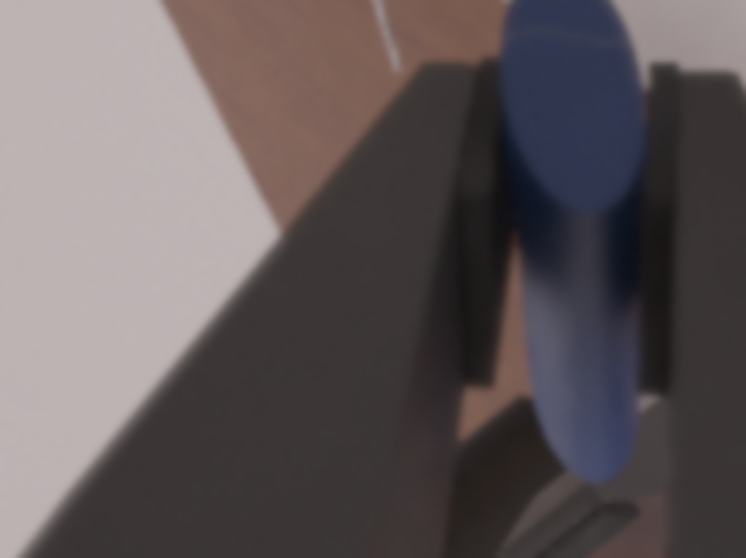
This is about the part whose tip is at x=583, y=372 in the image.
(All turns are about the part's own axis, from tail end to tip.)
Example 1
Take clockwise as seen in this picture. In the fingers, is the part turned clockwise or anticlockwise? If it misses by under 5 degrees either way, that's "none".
Anticlockwise
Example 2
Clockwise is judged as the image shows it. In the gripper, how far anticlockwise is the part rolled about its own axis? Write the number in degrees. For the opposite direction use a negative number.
12
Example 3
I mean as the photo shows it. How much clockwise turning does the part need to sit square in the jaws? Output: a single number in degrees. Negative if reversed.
12
